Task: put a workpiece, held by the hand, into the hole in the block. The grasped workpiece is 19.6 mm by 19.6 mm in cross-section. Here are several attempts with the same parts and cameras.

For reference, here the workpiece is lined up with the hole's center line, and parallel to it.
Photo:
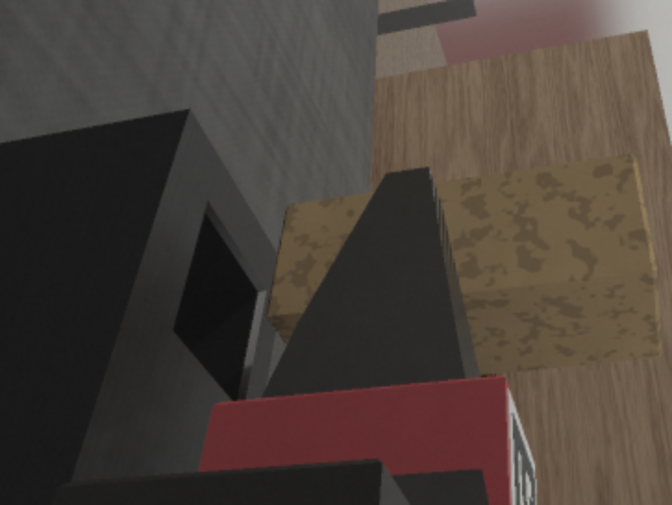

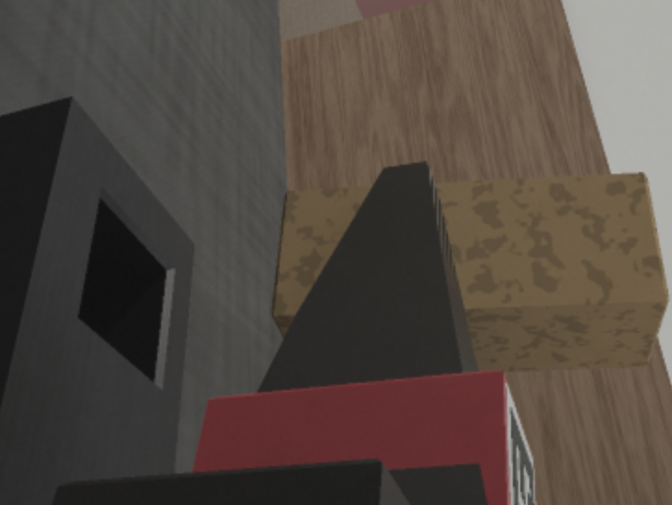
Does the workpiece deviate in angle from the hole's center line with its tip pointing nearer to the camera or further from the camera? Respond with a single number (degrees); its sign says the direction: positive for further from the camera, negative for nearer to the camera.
-4
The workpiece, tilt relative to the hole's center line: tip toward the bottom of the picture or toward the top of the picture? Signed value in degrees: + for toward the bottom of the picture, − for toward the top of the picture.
-10
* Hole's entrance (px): [132, 289]

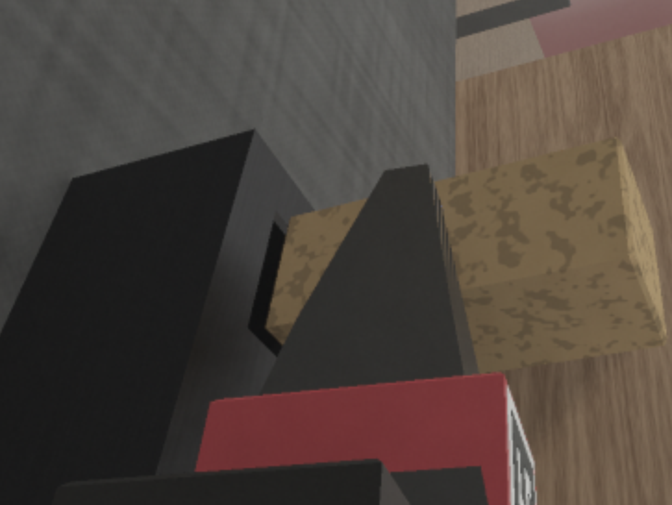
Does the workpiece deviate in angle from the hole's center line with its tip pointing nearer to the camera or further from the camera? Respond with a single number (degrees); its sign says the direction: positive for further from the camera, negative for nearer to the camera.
1
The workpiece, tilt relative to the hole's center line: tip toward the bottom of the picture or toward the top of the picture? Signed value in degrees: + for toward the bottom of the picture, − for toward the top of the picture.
1
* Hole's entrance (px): [297, 306]

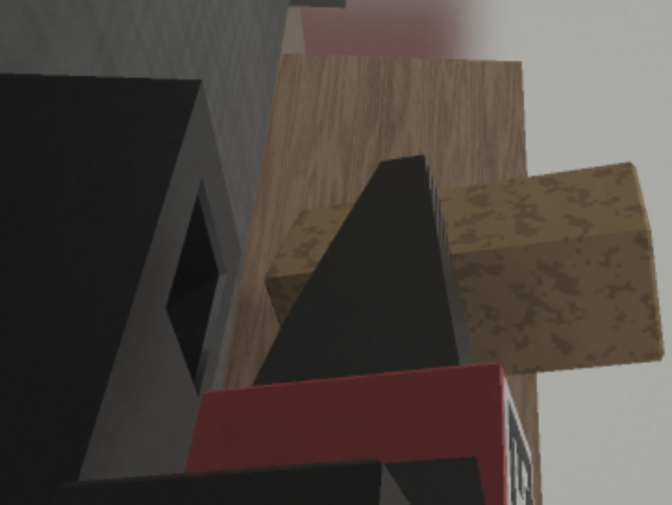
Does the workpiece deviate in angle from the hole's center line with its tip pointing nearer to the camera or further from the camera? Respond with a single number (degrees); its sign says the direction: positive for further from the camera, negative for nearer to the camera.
13
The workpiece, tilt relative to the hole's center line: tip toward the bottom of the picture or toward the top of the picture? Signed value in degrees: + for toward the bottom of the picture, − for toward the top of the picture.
9
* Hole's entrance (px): [200, 288]
